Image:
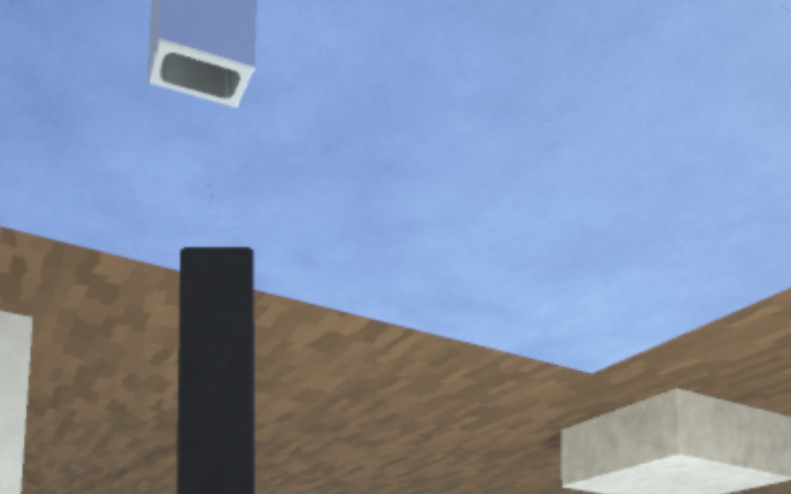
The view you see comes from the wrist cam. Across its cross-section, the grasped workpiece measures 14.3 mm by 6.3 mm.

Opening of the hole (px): [199, 76]
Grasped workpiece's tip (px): [217, 253]
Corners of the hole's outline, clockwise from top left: [165, 49], [243, 73], [231, 100], [157, 79]
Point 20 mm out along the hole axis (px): [195, 167]
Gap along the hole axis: 40 mm
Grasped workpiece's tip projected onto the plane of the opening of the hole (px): [225, 66]
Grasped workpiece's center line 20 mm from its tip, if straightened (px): [213, 351]
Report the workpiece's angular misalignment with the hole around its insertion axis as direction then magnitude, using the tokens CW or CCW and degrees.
CCW 19
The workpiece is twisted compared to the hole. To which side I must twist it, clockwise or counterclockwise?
Clockwise
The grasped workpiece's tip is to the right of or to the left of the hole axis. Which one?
Right
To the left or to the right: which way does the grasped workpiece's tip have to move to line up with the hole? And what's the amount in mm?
Left, 5 mm
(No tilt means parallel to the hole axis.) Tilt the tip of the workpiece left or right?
Right
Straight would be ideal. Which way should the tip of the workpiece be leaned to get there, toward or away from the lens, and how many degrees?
Toward the lens, 2°
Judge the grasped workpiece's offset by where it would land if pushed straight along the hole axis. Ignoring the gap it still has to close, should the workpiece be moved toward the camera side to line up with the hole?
No
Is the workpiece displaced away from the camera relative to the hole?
No
